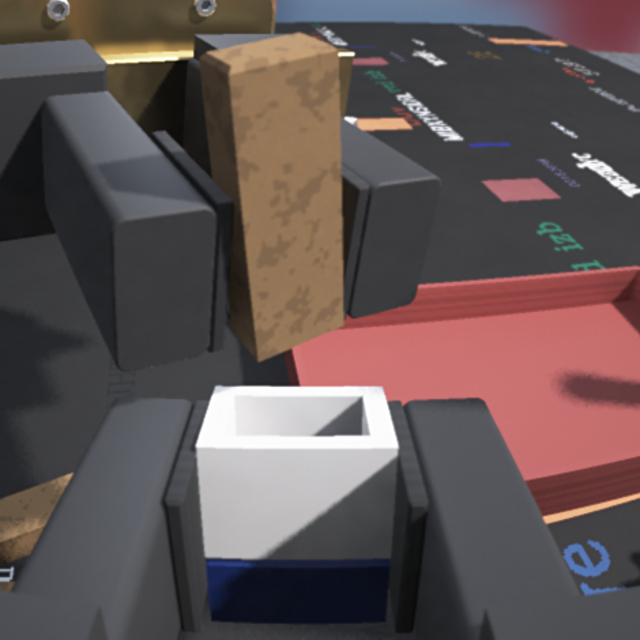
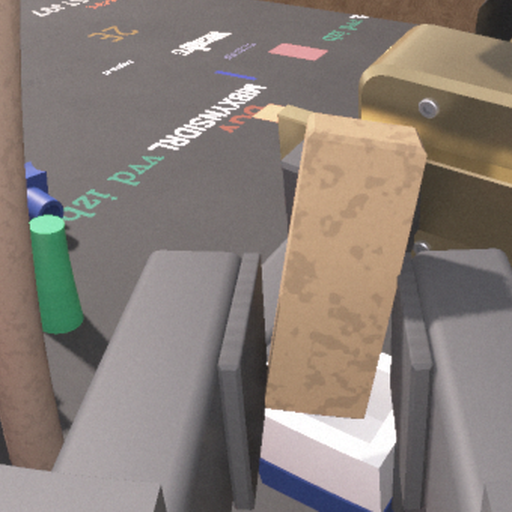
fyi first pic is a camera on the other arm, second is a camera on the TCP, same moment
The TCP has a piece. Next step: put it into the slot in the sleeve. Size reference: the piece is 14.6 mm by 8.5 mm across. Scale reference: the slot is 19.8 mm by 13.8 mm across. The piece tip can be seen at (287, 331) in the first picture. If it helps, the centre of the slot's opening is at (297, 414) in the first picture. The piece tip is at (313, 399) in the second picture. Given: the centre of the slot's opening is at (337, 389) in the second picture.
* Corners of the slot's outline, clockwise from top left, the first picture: (233, 394), (363, 395), (371, 436), (223, 435)
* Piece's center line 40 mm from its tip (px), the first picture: (269, 77)
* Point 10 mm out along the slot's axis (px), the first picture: (297, 350)
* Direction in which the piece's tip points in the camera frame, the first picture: [0.04, 0.86, 0.52]
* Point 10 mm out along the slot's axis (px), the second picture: (333, 354)
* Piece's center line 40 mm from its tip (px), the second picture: (361, 156)
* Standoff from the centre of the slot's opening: 9.8 mm
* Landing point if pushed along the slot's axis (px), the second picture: (318, 431)
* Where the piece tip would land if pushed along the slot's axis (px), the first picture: (288, 391)

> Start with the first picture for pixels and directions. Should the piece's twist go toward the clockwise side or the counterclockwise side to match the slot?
clockwise

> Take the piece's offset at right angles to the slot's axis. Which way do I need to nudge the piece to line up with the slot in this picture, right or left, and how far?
Right, 1.4 mm

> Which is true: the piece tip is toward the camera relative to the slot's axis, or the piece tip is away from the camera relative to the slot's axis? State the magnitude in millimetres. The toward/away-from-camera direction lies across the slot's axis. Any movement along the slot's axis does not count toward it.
Away, 8.7 mm

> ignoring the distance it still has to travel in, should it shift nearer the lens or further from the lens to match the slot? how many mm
nearer the lens, 8.7 mm

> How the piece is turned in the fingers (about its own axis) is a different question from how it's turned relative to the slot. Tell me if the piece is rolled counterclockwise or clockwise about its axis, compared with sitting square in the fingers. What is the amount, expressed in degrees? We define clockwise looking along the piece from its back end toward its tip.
Counterclockwise, 1°

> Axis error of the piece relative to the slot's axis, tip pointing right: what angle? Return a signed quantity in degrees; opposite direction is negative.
+3

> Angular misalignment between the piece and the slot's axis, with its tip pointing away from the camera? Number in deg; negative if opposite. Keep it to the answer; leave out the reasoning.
+21
